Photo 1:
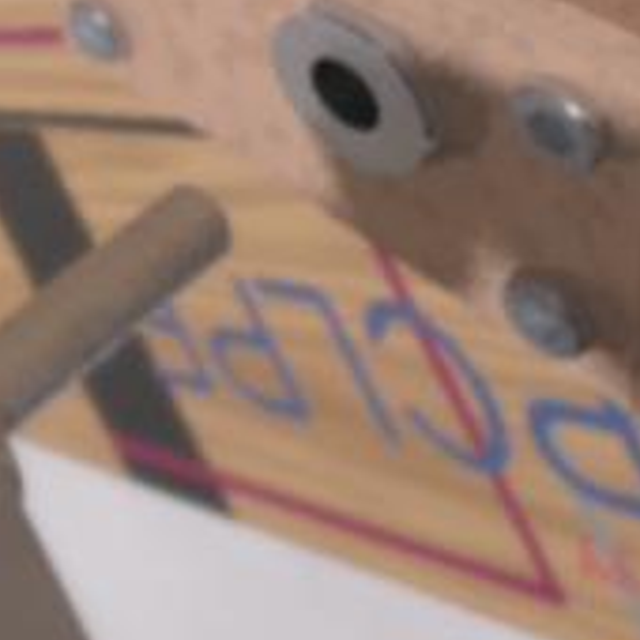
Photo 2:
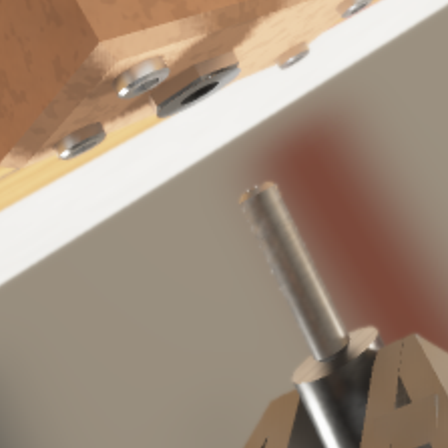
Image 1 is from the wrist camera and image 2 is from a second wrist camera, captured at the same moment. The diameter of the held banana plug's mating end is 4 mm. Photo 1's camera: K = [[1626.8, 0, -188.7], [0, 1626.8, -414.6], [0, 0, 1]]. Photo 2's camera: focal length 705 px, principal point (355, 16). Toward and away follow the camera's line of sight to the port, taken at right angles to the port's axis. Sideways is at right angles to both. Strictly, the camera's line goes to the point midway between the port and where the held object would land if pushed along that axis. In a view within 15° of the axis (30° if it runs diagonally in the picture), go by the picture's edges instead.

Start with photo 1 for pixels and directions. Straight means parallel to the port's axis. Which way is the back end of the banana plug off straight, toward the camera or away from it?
Toward the camera, by 5°.

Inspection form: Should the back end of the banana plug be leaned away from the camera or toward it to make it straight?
The back end should be leaned 5° away from the camera.

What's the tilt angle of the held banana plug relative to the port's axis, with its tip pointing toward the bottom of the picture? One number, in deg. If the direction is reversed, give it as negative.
2
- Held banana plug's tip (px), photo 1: (207, 214)
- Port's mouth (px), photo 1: (345, 93)
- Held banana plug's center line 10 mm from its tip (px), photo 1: (71, 324)
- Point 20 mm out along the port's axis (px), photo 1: (88, 318)
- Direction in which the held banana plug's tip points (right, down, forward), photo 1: [0.78, -0.30, 0.56]
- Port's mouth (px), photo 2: (199, 92)
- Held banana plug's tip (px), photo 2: (254, 188)
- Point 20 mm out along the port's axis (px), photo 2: (299, 262)
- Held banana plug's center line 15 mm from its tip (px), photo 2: (321, 325)
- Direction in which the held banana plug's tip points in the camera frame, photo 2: [-0.46, -0.88, 0.12]
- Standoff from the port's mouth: 11.4 mm
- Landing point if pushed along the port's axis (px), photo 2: (199, 93)
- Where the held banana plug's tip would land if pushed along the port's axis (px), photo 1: (345, 93)
